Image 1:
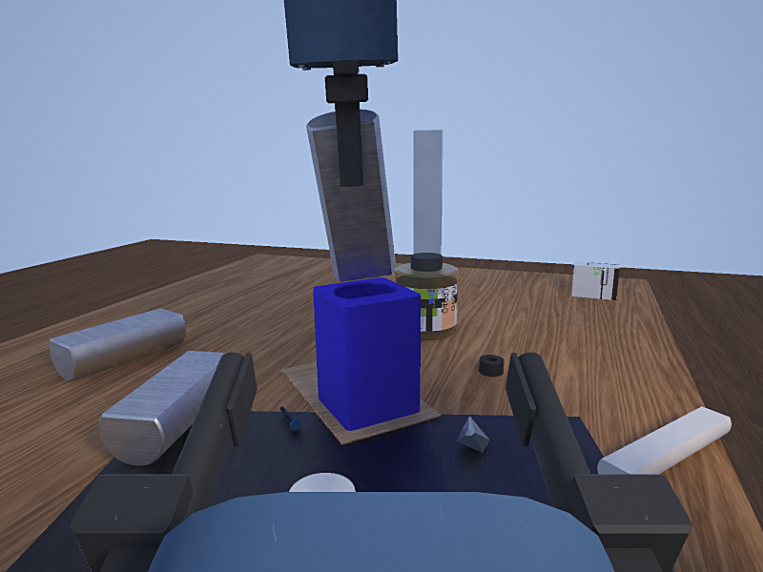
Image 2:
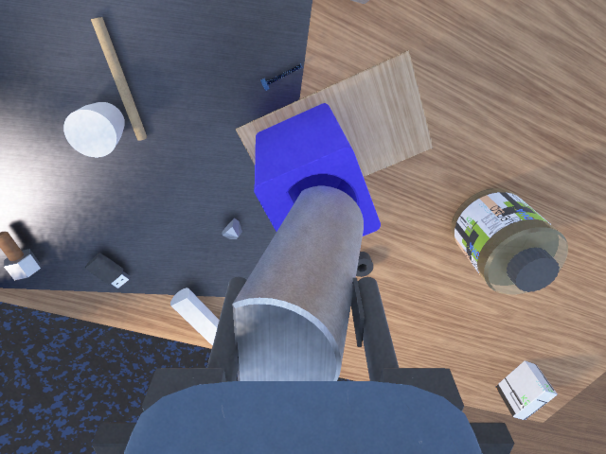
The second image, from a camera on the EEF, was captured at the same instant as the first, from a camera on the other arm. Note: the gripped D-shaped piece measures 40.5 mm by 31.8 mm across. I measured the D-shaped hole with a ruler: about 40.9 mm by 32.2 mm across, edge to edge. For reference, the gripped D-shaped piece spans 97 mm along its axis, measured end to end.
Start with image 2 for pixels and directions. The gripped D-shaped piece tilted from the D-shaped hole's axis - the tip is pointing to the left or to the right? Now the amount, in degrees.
15° right

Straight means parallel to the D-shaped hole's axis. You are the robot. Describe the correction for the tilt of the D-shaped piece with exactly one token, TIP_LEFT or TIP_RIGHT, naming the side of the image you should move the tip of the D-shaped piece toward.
TIP_LEFT

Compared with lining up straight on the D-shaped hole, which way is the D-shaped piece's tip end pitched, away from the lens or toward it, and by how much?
Away from the lens, 11°

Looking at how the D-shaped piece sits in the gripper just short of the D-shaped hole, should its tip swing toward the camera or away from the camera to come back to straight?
Its tip should swing 11° toward the camera.

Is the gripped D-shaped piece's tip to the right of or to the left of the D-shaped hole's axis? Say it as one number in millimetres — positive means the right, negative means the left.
0.0

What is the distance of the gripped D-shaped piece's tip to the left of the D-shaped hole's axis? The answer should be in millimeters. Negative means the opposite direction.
0.0

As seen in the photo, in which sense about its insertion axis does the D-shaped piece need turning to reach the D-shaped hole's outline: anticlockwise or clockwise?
anticlockwise

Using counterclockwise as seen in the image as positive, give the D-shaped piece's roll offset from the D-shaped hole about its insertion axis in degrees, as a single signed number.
-24
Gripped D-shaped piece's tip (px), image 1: (365, 270)
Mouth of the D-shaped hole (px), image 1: (365, 290)
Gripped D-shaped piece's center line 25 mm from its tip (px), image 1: (359, 235)
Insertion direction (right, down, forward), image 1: [0.01, 0.97, 0.26]
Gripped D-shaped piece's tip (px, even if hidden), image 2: (323, 222)
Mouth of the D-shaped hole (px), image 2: (320, 209)
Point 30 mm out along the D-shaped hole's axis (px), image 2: (328, 240)
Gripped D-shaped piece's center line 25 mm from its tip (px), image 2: (315, 245)
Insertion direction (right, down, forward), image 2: [-0.09, -0.53, 0.84]
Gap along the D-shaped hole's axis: 13.8 mm
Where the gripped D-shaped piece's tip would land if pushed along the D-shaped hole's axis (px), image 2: (320, 209)
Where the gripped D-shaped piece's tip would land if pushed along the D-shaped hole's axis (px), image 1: (365, 290)

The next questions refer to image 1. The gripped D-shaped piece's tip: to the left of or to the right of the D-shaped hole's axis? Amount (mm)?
0.1 mm right
